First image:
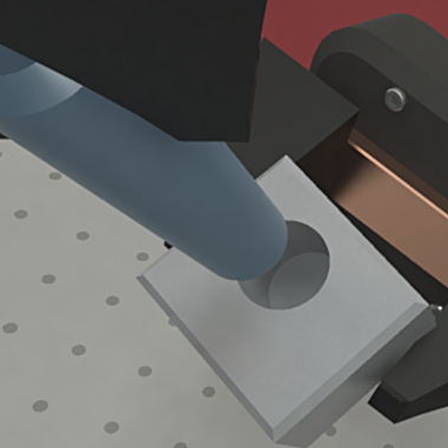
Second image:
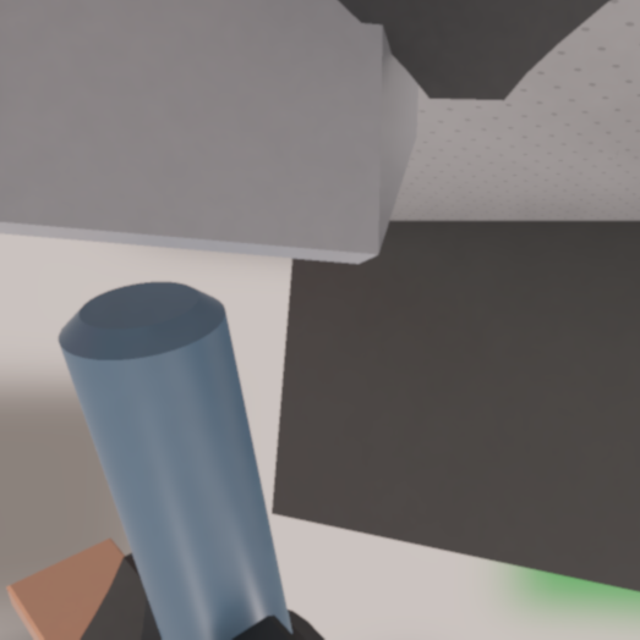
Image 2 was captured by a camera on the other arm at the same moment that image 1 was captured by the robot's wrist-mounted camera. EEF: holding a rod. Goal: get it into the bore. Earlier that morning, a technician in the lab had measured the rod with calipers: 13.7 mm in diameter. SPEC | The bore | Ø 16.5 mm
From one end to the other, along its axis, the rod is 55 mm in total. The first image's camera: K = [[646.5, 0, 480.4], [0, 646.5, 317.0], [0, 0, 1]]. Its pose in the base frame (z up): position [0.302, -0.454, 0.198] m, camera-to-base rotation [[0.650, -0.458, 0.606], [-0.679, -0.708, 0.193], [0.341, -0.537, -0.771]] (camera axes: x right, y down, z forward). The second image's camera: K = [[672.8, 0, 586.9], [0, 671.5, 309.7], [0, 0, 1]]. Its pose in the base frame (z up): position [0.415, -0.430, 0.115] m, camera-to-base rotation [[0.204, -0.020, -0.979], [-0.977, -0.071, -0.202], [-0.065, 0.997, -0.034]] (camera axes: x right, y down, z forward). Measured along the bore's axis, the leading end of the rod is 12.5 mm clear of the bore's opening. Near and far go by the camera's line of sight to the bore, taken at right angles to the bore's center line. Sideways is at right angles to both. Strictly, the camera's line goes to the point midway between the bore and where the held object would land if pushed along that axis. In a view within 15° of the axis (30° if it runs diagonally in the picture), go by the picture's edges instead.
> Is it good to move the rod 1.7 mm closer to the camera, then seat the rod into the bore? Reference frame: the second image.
No. Swing the rod's tail end 5 deg left, pivoting on its leading end. Then make that move, and slide it straight in.
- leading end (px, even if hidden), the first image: (246, 240)
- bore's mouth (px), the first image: (282, 264)
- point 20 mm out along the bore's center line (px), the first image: (238, 219)
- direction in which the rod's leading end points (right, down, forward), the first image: [-0.03, 0.18, 0.98]
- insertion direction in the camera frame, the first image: [0.02, 0.24, 0.97]
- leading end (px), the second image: (141, 303)
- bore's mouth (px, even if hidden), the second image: (123, 183)
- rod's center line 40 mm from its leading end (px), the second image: (219, 590)
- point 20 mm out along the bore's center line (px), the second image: (154, 378)
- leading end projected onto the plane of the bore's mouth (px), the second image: (120, 176)
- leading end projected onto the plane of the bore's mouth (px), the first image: (273, 266)

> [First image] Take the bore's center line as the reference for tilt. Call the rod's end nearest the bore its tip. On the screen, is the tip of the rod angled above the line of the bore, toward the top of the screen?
Yes

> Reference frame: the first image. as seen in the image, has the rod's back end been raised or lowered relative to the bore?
it's been lowered.
